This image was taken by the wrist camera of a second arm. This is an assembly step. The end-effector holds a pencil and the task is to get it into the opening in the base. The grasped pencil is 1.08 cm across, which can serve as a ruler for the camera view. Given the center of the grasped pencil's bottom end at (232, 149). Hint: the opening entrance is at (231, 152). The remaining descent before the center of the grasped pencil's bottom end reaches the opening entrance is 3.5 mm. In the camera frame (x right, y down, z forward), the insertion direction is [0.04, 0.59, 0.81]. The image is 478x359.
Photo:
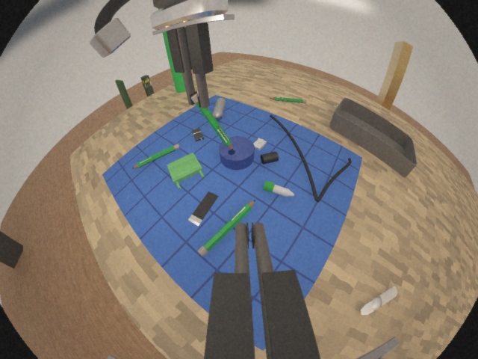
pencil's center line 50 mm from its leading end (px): (215, 126)
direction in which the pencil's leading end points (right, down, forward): [0.48, 0.61, 0.63]
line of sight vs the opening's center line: 46°
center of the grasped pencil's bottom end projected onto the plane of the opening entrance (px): (232, 151)
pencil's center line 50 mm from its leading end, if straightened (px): (230, 124)
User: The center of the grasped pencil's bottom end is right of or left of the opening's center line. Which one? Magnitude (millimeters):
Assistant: right, 2.4 mm
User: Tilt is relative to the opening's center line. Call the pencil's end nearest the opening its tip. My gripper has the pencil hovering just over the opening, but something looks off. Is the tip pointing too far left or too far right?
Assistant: Too far right.
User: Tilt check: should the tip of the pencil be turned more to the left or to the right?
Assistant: left
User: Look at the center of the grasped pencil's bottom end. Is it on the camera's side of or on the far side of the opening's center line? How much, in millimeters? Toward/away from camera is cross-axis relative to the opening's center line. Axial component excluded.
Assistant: Can't tell exactly from this view: somewhere between 5.0 mm to the camera's side and 6.0 mm to the far side. A closer look or another angle would help.
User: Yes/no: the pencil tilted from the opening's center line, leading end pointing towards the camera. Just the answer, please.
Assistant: yes
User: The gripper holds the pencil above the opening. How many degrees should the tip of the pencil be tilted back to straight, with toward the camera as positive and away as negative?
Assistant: -10°
